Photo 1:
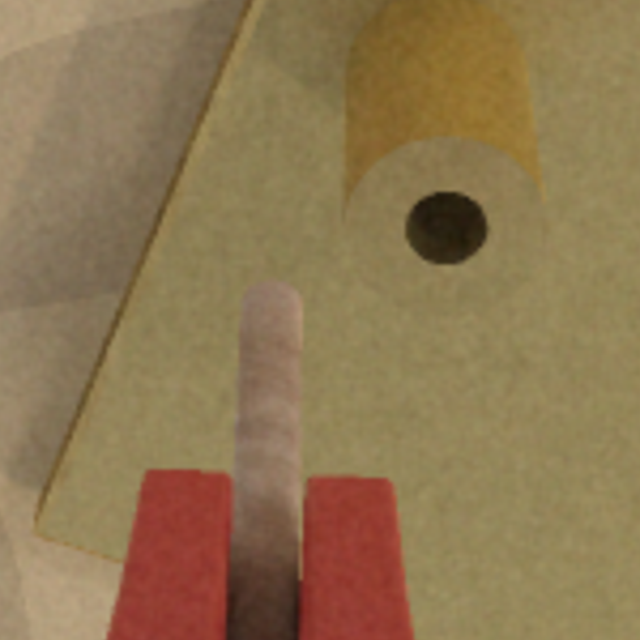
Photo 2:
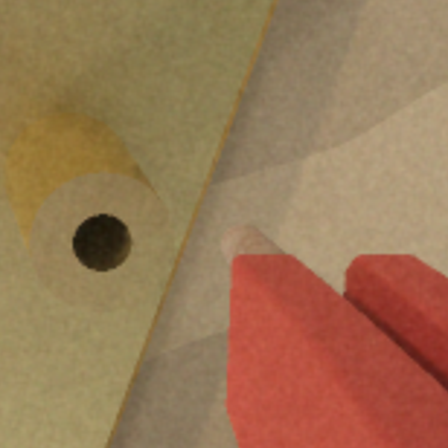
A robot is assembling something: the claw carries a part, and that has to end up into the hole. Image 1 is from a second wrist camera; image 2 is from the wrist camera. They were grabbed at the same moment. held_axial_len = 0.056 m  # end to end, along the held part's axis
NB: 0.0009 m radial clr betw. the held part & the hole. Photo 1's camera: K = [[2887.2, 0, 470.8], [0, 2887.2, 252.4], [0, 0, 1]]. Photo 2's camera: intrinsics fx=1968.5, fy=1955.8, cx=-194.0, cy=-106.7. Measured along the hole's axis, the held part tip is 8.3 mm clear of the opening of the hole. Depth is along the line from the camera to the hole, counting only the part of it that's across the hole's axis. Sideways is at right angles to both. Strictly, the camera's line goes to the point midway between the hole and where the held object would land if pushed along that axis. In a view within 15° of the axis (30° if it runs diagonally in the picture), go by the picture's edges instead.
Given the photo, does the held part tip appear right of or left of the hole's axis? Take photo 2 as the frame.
right
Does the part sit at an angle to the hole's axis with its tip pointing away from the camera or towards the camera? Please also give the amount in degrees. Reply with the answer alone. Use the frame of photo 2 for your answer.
away, 5.2°
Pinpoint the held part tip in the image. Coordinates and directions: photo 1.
(271, 303)
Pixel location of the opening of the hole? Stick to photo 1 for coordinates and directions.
(446, 228)
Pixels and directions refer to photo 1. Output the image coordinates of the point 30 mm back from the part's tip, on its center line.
(263, 577)
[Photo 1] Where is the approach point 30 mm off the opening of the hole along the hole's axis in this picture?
(460, 443)
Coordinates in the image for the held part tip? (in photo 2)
(242, 244)
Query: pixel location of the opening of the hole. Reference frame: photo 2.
(102, 242)
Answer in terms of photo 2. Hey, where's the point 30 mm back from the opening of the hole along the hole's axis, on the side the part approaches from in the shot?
(153, 343)
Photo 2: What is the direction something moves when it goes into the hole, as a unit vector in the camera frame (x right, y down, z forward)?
[0.00, -0.12, 0.99]
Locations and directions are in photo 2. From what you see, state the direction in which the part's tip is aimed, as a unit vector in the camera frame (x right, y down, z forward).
[0.01, -0.02, 1.00]
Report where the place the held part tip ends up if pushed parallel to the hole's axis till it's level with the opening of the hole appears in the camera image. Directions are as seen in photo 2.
(224, 221)
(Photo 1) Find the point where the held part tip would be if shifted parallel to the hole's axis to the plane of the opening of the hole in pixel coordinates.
(274, 248)
